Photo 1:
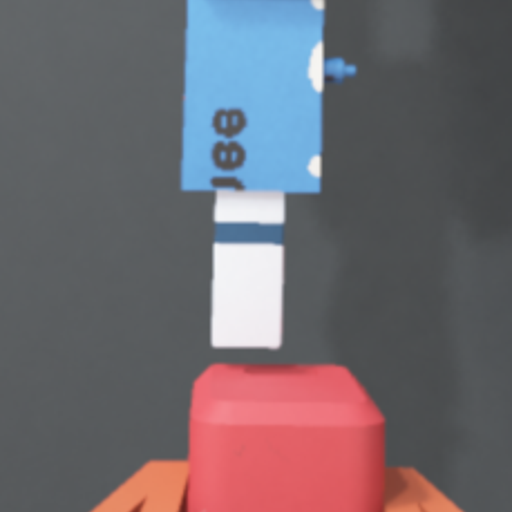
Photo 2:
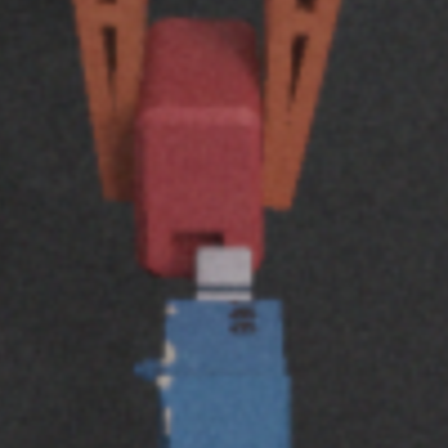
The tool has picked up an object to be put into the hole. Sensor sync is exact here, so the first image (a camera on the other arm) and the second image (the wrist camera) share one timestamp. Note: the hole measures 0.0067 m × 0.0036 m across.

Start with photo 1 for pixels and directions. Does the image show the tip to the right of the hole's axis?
No
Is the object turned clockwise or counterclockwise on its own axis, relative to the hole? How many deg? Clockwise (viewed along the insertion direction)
0°
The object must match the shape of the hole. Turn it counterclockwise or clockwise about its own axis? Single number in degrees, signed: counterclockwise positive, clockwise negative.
0
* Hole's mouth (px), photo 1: x=280, y=371
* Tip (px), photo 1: x=246, y=344
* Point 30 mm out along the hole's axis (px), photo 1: x=288, y=46
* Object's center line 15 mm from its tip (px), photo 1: x=250, y=181
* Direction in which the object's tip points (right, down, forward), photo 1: [-0.02, 0.99, -0.16]
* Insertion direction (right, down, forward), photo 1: [-0.02, 0.99, -0.16]
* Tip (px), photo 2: x=224, y=259
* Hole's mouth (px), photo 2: x=197, y=243
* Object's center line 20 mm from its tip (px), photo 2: x=224, y=344
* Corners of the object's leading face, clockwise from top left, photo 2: x=198, y=248, x=249, y=248, x=249, y=270, x=198, y=270
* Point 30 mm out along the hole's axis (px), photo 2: x=193, y=373
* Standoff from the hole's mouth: 2.2 mm
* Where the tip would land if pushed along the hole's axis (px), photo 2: x=224, y=250
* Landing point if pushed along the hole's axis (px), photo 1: x=245, y=369
